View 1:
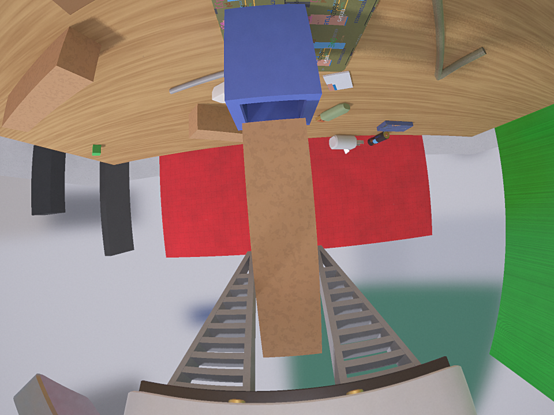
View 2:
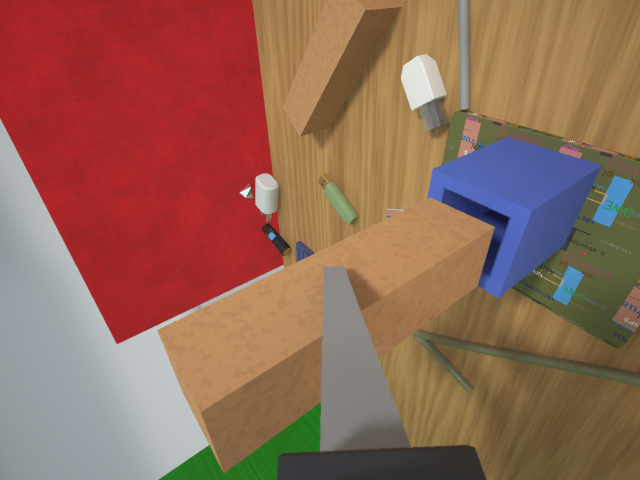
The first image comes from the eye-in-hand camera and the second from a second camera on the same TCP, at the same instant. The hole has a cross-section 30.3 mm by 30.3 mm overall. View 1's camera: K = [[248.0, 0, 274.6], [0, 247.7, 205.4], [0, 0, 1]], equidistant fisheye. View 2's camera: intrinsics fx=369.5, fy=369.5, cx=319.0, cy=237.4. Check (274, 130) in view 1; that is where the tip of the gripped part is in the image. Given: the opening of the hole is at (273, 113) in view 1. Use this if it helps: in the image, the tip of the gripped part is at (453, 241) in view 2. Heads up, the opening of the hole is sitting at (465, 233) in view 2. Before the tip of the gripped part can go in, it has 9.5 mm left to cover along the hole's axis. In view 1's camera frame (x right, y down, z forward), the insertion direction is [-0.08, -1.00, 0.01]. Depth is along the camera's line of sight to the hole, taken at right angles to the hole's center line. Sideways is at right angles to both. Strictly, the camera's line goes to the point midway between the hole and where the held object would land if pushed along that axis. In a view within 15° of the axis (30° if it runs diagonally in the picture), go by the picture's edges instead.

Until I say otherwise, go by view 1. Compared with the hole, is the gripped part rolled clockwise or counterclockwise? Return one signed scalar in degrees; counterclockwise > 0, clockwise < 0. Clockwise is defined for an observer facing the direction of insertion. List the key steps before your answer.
Across its tip, its midline runs from (246, 132) to (302, 127)
Matched to the hole, that would run from (246, 132) to (302, 128)
So it's rolled about 1° counterclockwise
So: 1
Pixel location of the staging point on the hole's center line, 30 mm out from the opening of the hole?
(278, 168)
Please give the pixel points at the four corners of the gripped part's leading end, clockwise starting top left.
(241, 123), (305, 117), (300, 136), (249, 140)
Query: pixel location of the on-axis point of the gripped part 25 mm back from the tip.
(278, 177)
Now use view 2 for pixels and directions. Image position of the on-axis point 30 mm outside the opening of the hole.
(419, 260)
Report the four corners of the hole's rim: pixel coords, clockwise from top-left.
(442, 189), (508, 218), (487, 277), (431, 244)
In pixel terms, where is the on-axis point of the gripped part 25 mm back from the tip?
(414, 265)
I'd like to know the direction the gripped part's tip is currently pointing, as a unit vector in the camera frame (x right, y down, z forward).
[0.79, -0.37, 0.49]
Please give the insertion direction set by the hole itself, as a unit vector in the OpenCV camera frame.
[0.79, -0.37, 0.49]
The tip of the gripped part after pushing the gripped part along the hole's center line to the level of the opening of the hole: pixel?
(467, 233)
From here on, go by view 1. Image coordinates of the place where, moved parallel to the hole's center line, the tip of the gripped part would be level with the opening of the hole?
(273, 113)
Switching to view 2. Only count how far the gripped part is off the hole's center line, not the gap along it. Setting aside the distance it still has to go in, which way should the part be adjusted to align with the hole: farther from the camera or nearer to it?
Farther
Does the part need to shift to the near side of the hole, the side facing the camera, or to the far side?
far
